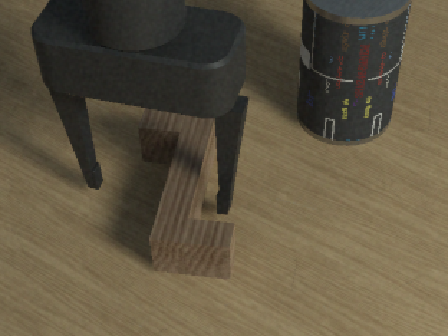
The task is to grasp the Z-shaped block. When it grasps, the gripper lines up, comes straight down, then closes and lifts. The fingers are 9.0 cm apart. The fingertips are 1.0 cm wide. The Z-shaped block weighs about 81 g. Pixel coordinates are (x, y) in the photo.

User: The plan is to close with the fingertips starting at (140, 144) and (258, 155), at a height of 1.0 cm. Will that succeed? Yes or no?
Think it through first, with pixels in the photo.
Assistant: Way in: clear.
The fingers overlap it by 2.3 cm from their tips.
Width at the pads: 5.4 cm
Once gripped, the pads press on it about 5° from head-on.
Weight: about 81 g
Center of mass: (185, 190), 5.0 cm horizontally from the middle of where it's gripped
The pads can hold that.
Answer: Yes
